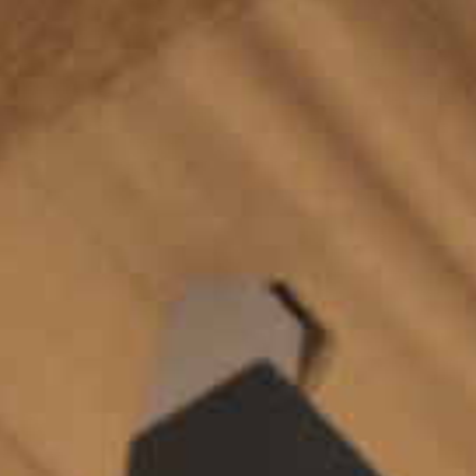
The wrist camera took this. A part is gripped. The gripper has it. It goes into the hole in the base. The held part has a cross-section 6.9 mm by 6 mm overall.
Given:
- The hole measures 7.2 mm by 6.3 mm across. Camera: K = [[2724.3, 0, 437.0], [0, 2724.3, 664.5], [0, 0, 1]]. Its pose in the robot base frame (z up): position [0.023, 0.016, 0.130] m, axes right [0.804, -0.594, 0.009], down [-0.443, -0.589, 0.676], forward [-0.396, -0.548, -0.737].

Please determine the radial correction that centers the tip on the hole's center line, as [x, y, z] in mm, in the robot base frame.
[-0.5, -2.2, 0.0]

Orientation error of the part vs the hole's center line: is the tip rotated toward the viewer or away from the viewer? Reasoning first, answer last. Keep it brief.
Tip at [230, 330]
10 mm back along its center line: [207, 448]
If it were straight, that would be at [219, 463]
The difference has a component of 14.1 px toward the viewer
At about 17.97 px/mm, that's 14.1 / 17.97 = 0.8 mm
Its rear end leans asin(0.8 / 10) = 5° that way, so its tip points away from the viewer
Answer: Away

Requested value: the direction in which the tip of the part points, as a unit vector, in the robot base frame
[-0.01, -0.10, -1.00]

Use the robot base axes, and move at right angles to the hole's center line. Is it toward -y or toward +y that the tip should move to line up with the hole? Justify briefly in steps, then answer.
Move to the right ≈ 1.1 mm, along [0.74, -0.68, 0.00]
Move away from the viewer ≈ 1.9 mm, along [-0.68, -0.74, 0.00]
y: 1.1 × -0.68 + 1.9 × -0.74 = -2.2 mm
Answer: -y

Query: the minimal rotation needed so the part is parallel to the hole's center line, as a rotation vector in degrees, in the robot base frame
[6, -1, 0]

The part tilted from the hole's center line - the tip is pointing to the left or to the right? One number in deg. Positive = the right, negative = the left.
3

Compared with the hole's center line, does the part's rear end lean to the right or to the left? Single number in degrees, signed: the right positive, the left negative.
-3

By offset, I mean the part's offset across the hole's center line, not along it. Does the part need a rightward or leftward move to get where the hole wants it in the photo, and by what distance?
Rightward, 1.1 mm

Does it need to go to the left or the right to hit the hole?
right

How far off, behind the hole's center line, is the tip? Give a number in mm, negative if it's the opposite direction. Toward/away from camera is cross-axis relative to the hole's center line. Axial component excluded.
-1.9

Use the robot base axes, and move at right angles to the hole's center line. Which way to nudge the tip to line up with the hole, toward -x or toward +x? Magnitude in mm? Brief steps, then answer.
Move to the right ≈ 1.1 mm, along [0.74, -0.68, 0.00]
Move away from the viewer ≈ 1.9 mm, along [-0.68, -0.74, 0.00]
x: 1.1 × 0.74 + 1.9 × -0.68 = -0.5 mm
Answer: -x, 0.5 mm
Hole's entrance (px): [253, 348]
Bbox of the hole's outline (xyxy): [181, 290, 325, 403]
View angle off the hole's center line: 36°
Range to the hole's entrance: 13.0 cm
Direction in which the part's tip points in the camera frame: [0.04, -0.61, 0.79]
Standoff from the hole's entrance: 1.4 mm
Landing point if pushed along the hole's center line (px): [231, 313]
